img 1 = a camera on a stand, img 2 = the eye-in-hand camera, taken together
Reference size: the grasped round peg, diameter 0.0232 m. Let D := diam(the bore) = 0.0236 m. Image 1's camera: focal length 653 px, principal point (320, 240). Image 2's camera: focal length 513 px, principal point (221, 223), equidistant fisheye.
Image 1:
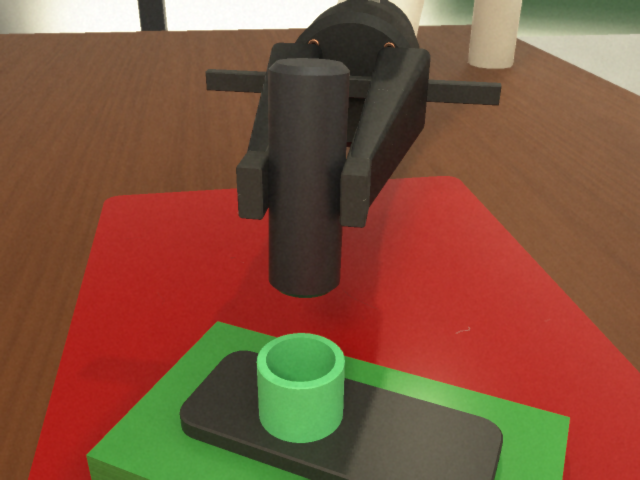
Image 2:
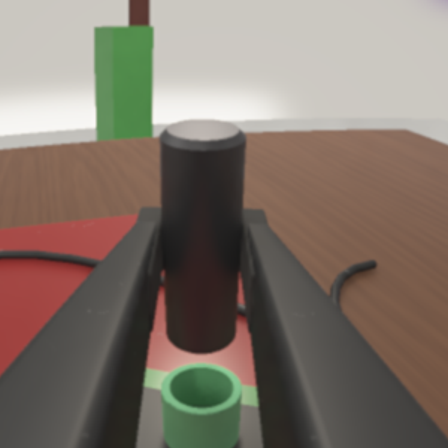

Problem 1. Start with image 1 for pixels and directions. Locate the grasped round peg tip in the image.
(304, 284)
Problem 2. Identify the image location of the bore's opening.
(300, 358)
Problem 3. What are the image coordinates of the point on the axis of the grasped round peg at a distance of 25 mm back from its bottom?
(306, 211)
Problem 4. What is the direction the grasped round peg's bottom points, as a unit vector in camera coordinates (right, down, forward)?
[-0.03, 0.92, 0.38]
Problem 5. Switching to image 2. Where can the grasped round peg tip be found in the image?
(201, 335)
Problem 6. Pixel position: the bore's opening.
(201, 386)
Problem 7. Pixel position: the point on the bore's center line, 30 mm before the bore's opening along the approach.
(202, 318)
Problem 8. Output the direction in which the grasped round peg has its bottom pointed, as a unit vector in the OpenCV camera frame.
[-0.03, 0.88, 0.47]
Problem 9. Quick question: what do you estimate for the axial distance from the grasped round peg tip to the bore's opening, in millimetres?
27
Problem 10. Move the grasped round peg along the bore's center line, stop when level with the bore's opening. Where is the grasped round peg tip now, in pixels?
(200, 395)
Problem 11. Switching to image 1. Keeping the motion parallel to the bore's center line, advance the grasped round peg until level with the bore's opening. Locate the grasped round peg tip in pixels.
(304, 350)
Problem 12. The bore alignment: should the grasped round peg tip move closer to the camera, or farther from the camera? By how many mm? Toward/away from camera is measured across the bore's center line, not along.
5 mm closer
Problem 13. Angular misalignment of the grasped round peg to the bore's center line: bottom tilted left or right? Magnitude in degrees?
1° left
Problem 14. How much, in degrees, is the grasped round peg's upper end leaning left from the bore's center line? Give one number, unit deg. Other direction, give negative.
-1
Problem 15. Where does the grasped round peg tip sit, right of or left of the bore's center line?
right
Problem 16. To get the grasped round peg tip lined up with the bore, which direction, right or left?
left
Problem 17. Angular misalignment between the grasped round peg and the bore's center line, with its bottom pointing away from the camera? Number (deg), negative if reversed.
-6
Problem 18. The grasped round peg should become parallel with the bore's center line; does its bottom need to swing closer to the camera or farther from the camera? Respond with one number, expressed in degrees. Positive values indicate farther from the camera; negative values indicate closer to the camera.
+6
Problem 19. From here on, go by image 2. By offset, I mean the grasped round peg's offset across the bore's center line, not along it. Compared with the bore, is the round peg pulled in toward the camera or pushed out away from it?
Pulled in
